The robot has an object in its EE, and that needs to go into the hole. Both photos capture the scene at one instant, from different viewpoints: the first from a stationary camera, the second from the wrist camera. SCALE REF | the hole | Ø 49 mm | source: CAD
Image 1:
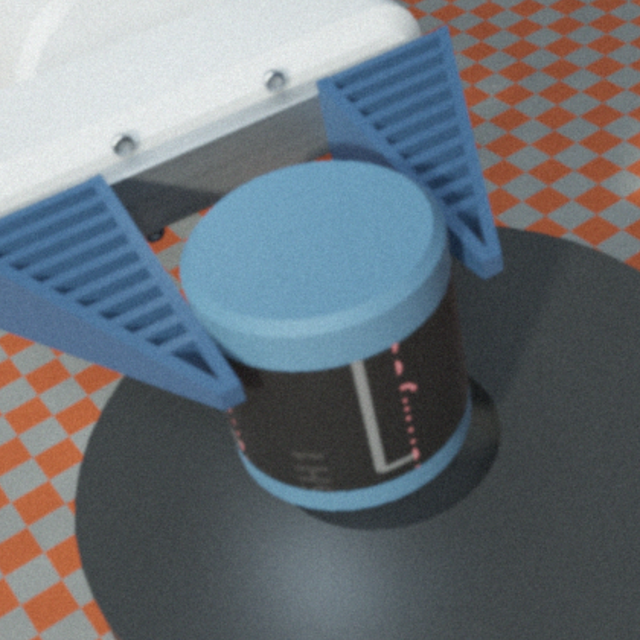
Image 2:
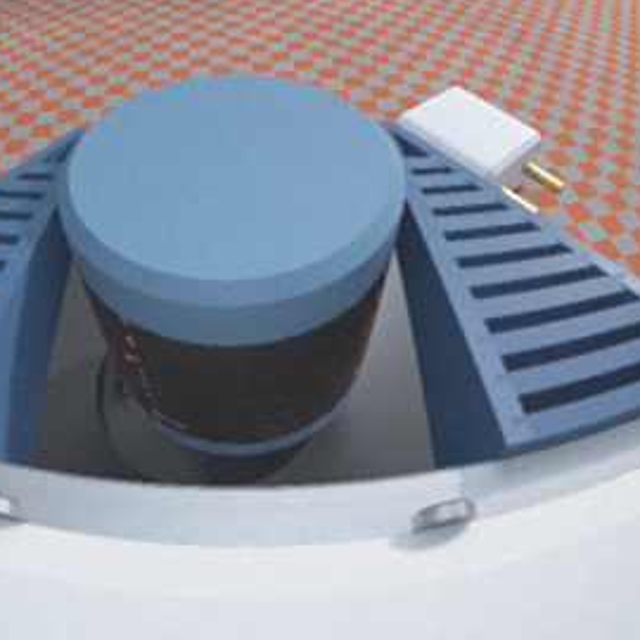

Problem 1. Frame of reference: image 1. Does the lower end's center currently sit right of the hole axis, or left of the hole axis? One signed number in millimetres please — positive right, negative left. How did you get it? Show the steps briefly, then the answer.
Lower end at (355,422), hole at (386,438)
Gap along the axis ≈ 11.6 mm
Pushed straight in, it lands at (364,460)
Its miss has a component of 26.0 px left
Scale that way ≈ 4.74 px/mm
Offset = 26.0 / 4.74 = 5.5 mm
Answer: -5.5

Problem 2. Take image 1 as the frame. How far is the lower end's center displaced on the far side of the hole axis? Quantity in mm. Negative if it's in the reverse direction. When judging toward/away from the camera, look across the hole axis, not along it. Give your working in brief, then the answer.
Image 1: lower end at (355,422), hole at (386,438)
Image 2: lower end at (239,348), hole at (209,384)
Let g be the gap along the axis, d the offset away from image 1's camera, and s the offset to the right in image 1
s ≈ -5.5 mm
In image 1 it looks 4.6 mm out along the axis: 0.69 g + 0.73 d + 0.01 s = 4.6
In image 2 it looks 6.4 mm out along the axis: 0.45 g - 0.78 d + 0.45 s = 6.4
Solving: g = 11.7 mm, d = -4.6 mm
Answer: -4.6

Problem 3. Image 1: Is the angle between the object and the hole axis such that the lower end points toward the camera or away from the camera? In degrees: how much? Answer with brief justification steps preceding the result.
If it were straight, the object would be seen about 44° from end-on
It's seen about 43° from end-on
Its top leans 44 - 43 = 1° toward the camera, so its lower end points away from the camera
Answer: away, 1°

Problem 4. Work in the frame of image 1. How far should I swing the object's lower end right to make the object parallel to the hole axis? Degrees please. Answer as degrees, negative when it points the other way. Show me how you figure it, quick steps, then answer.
Lower end at (355,422)
30 mm back along its center line: (329,315)
If it were straight, that would be at (327,313)
The difference has a component of 1.3 px right
At about 5.35 px/mm, that's 1.3 / 5.35 = 0.2 mm
Its top leans asin(0.2 / 30) = 0° that way
Answer: 0

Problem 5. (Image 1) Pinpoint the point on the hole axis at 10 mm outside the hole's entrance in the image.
(378,405)

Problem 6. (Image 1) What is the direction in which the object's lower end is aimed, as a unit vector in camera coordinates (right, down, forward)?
[0.14, 0.73, 0.67]

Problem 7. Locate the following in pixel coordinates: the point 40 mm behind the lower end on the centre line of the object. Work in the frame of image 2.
(232,205)

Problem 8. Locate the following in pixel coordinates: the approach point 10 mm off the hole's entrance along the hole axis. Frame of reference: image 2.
(205,363)

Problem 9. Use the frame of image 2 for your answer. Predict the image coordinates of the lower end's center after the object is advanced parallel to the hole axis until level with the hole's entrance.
(241,374)

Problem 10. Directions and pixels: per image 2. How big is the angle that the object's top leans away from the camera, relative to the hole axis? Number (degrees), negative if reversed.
1
